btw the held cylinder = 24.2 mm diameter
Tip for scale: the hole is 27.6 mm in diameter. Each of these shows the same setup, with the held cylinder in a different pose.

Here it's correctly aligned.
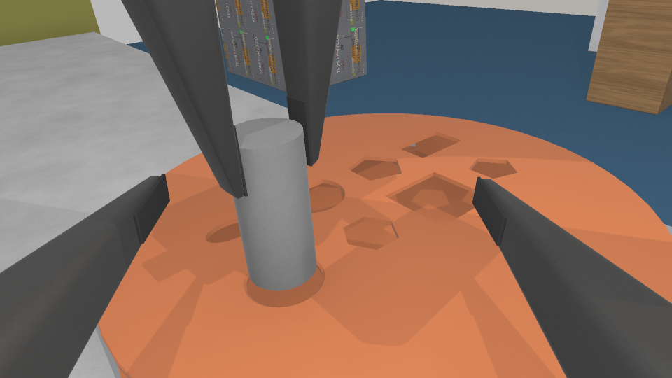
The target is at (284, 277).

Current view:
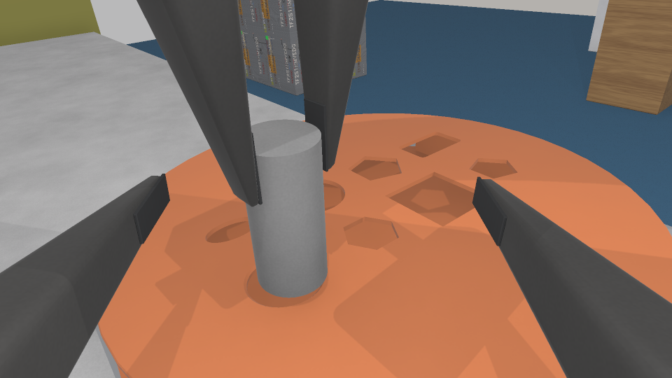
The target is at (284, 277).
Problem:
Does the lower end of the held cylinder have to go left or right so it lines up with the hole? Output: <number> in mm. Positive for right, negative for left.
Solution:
-3.2

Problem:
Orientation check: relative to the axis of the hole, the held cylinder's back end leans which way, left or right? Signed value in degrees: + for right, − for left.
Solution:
1

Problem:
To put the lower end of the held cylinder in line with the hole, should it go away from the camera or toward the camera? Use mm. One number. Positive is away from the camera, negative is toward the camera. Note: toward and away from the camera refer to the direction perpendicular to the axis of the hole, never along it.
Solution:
4.7
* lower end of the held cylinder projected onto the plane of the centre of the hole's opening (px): (294, 285)

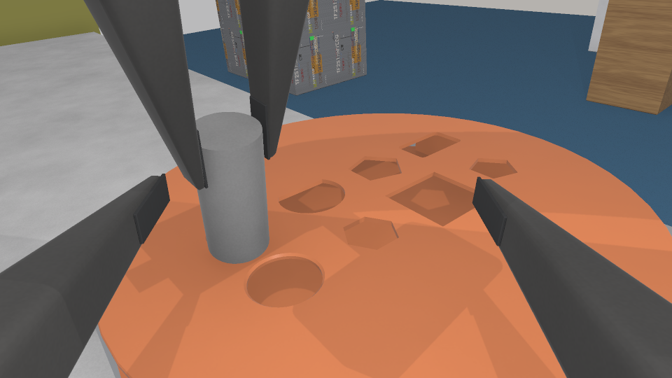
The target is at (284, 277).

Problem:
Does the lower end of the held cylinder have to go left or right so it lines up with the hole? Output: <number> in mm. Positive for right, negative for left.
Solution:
14.3

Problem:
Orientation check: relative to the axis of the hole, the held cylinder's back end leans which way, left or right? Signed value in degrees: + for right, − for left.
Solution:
4

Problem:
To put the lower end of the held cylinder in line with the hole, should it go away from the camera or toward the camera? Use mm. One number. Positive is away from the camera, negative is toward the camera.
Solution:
-25.2
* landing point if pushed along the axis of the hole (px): (239, 245)

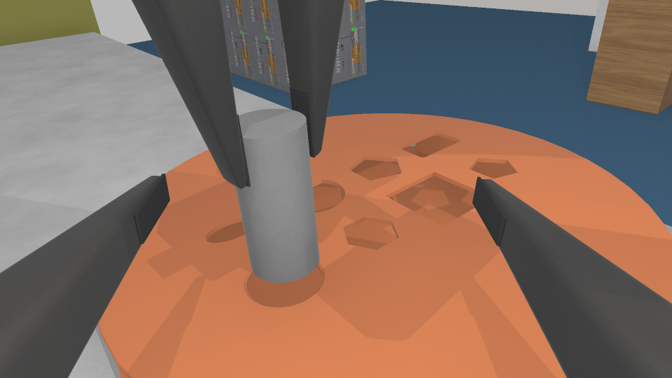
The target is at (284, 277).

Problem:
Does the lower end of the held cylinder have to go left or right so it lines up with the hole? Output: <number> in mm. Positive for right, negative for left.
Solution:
-1.3

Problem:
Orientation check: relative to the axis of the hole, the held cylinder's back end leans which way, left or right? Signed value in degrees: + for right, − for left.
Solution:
0

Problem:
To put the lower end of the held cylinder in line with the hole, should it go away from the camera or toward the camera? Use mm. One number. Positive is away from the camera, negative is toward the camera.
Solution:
-0.4
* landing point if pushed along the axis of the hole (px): (287, 276)

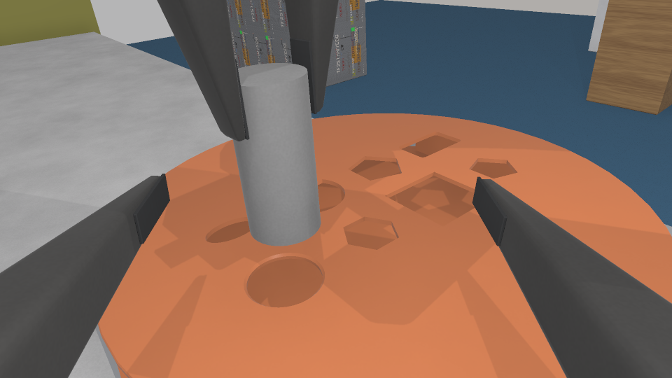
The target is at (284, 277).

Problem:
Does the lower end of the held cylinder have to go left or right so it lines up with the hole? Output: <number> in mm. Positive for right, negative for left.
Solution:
-3.0

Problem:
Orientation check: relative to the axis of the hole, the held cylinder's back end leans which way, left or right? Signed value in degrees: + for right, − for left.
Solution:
0

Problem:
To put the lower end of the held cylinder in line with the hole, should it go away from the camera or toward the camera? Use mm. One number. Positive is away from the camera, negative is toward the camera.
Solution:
-1.5
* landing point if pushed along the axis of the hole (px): (292, 274)

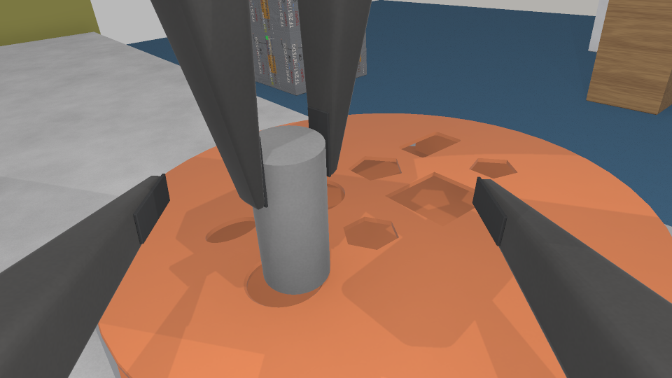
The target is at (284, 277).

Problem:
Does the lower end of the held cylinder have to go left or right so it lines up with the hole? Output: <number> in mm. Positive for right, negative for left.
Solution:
-4.8

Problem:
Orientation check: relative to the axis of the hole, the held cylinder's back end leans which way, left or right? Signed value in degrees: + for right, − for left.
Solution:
1

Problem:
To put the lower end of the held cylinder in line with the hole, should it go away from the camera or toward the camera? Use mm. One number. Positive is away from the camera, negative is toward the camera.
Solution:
-1.1
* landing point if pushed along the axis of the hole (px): (297, 273)

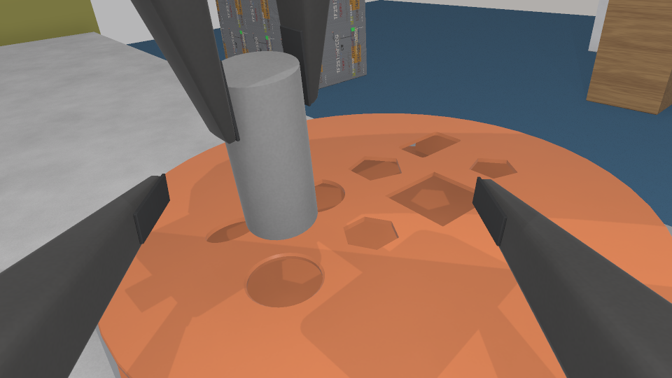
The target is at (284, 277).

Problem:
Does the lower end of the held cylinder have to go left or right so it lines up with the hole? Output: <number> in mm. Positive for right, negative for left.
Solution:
-2.2

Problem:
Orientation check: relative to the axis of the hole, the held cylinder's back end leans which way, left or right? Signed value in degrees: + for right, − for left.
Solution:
-2

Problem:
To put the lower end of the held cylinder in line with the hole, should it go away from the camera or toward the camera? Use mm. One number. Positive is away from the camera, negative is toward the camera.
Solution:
-1.4
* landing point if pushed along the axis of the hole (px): (290, 274)

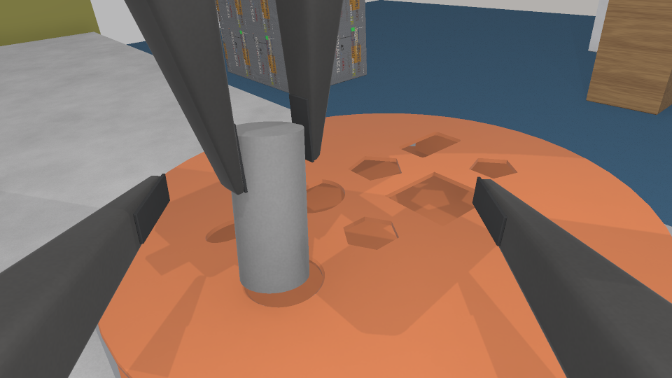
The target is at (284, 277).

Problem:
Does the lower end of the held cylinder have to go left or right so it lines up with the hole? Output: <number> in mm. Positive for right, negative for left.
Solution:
3.1

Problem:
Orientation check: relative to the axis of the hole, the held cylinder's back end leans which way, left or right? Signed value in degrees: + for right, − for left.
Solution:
5

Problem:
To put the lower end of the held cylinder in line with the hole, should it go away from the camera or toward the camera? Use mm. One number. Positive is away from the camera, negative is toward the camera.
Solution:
2.8
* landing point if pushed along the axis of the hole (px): (276, 284)
